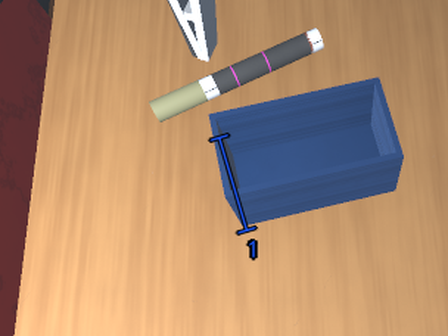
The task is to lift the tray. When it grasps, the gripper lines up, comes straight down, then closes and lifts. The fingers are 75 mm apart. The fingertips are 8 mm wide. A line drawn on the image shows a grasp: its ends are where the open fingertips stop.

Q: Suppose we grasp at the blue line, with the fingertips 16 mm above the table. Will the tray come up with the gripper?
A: Yes
